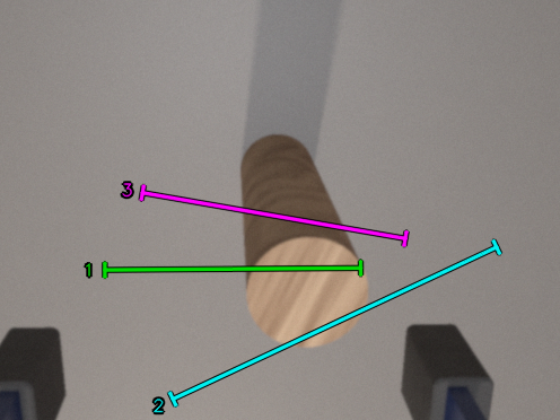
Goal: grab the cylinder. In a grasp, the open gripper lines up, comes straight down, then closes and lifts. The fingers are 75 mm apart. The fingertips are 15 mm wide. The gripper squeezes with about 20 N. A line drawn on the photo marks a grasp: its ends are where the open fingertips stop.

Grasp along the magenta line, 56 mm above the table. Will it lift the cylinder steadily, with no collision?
Yes
